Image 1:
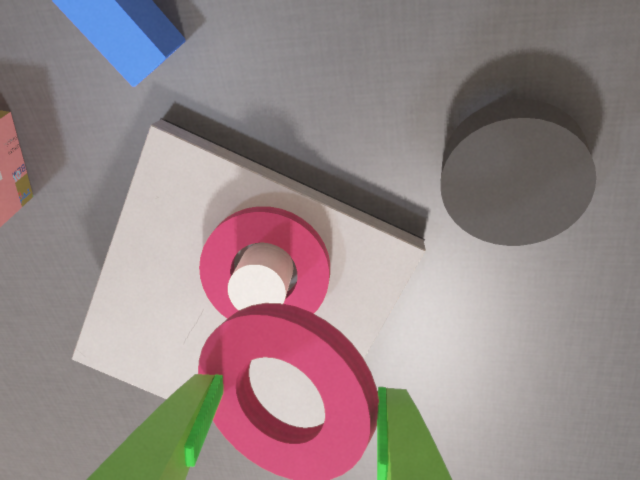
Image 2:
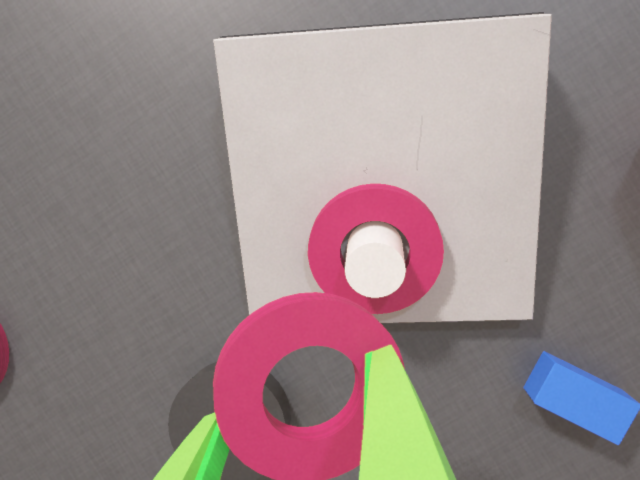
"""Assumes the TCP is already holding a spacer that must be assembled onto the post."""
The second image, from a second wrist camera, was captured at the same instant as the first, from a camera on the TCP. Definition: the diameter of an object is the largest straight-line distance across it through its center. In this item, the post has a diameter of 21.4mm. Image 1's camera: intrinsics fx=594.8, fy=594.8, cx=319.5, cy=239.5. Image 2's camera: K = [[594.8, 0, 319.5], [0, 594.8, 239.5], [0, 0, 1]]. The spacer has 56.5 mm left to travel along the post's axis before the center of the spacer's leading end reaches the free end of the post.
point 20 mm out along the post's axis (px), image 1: (245, 317)
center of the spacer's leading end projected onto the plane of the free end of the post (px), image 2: (323, 291)
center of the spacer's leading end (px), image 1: (291, 386)
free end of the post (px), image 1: (256, 291)
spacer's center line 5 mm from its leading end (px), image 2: (311, 389)
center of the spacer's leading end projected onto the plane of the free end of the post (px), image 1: (311, 295)
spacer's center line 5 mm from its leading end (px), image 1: (283, 396)
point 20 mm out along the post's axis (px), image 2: (375, 295)
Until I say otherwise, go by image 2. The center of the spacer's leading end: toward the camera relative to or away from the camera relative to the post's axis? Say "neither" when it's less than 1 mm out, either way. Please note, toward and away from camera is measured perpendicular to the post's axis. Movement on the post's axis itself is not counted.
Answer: away
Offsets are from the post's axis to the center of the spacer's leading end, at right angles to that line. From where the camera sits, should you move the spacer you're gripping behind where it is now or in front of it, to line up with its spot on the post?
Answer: In front
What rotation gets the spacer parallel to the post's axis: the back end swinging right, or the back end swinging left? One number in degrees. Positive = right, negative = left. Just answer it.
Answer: -15.5
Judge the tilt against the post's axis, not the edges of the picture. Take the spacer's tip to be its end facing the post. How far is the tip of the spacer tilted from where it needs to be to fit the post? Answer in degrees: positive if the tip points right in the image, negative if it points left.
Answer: -15.5°
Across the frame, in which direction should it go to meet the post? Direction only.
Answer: right
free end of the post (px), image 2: (375, 270)
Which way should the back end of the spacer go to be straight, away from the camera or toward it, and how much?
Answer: Away from the camera, 11.6 degrees.
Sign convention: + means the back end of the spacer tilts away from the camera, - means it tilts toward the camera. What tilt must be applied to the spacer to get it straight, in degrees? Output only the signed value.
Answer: +11.6
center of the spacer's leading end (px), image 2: (307, 382)
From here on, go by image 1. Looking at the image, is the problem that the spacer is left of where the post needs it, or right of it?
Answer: It's right of it.
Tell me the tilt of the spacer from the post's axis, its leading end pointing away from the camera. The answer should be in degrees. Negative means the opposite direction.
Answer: -7.2
